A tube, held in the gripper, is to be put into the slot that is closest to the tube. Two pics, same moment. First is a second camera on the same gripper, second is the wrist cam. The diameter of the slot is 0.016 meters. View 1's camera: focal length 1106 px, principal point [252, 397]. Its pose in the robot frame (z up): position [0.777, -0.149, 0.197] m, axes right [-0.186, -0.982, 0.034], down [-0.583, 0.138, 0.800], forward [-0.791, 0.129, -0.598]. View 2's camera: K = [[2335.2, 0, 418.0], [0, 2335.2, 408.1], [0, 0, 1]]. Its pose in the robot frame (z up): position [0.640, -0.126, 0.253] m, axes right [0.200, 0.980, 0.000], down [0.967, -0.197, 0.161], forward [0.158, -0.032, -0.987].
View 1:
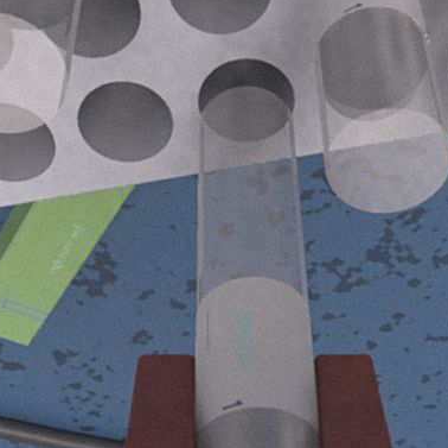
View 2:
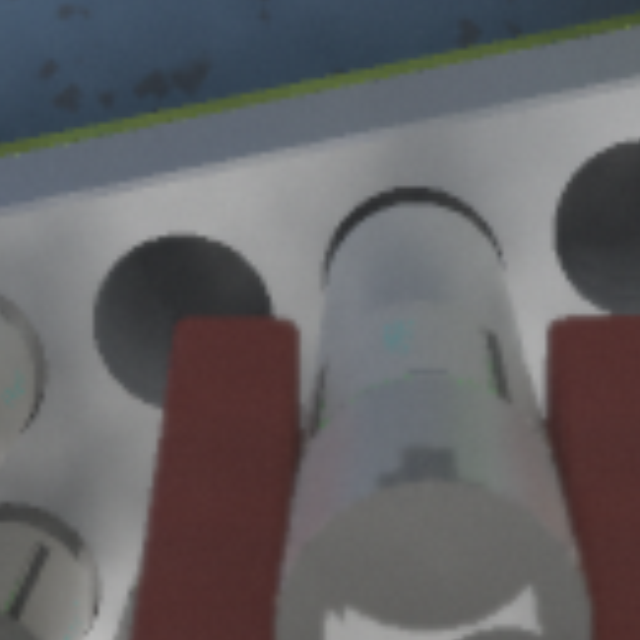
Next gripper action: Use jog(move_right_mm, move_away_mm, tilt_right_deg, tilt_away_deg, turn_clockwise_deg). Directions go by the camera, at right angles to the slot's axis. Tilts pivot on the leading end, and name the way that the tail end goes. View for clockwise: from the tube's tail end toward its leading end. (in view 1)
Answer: jog(0.1, 0.0, 0, 0, 0)
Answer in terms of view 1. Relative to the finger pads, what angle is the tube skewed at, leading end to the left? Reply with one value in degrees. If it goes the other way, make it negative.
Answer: 1
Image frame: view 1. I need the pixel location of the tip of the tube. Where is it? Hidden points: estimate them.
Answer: [246, 123]
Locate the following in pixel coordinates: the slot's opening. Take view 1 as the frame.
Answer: [246, 101]
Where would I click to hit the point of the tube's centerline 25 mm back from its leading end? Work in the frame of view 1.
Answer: [249, 225]
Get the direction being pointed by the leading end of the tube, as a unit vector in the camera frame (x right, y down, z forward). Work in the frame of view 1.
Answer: [-0.02, -0.75, 0.66]
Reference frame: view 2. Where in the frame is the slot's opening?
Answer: [413, 277]
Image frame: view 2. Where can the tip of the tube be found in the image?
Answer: [416, 290]
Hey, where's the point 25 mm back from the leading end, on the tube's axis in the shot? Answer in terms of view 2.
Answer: [419, 352]
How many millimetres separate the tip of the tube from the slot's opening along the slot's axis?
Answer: 6.2 mm
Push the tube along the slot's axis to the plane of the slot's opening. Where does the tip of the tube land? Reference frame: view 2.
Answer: [415, 277]
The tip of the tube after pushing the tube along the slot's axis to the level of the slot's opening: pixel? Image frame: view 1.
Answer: [245, 101]
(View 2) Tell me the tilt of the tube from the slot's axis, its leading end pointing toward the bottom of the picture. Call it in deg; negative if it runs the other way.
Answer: 0
